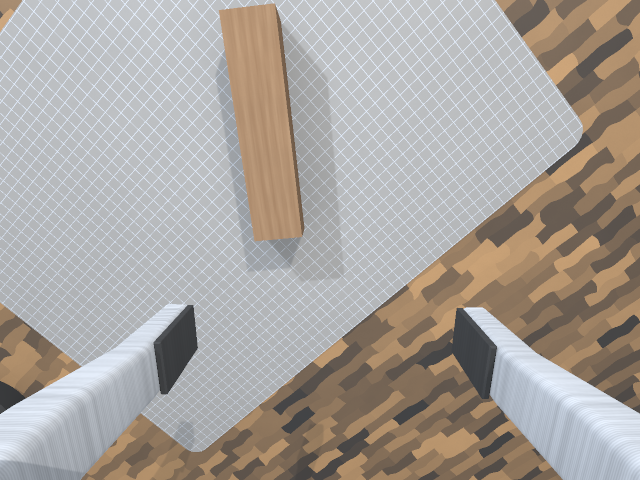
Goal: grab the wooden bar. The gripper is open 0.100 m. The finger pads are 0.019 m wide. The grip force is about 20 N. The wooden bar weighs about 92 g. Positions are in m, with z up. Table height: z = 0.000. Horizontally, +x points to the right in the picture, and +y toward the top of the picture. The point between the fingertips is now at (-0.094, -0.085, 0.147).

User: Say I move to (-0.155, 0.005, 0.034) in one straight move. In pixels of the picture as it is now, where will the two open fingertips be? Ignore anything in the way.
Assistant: (157, 115) and (308, 116)

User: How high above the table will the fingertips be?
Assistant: 0.034 m

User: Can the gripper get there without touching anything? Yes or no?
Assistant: Yes
